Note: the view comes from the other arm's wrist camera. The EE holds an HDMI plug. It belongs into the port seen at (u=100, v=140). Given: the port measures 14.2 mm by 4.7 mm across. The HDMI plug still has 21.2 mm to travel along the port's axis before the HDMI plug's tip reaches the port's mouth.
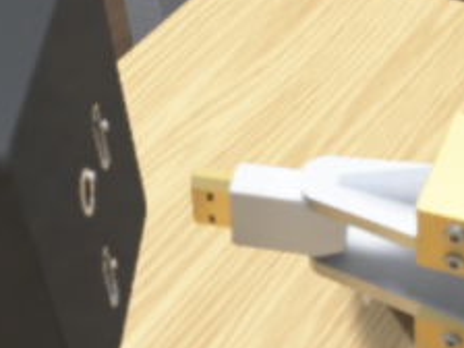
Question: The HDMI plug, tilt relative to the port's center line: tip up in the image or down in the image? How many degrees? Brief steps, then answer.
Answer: Tip at [194, 198]
20 mm back along its center line: [284, 211]
If it were straight, that would be at [286, 196]
The difference has a component of 14.4 px down in the image
At about 4.65 px/mm, that's 14.4 / 4.65 = 3.1 mm
Its back end leans asin(3.1 / 20) = 9° that way, so its tip points up in the image
=> 9° up
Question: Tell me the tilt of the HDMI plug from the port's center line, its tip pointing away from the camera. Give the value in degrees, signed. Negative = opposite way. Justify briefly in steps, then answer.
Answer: If it were straight, the HDMI plug would be seen about 81° from end-on
It's seen about 77° from end-on
Its back end leans 81 - 77 = 4° toward the camera, so its tip points away from the camera
=> 4
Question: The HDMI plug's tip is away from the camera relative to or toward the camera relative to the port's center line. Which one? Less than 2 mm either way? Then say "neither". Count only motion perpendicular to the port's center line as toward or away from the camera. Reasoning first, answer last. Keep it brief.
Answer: Tip at [194, 198], port at [100, 140]
Gap along the axis ≈ 21.2 mm
Pushed straight in, it lands at [98, 201]
Its miss has a component of 6.0 px toward the camera
Scale that way ≈ 1.09 px/mm
Offset = 6.0 / 1.09 = 5.5 mm
=> toward
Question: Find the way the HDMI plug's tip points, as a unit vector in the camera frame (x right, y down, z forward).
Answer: [-0.99, -0.15, 0.09]
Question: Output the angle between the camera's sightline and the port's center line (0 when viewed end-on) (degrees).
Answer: 77
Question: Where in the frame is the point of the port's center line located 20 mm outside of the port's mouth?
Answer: [190, 137]
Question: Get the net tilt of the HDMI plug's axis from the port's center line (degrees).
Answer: 10
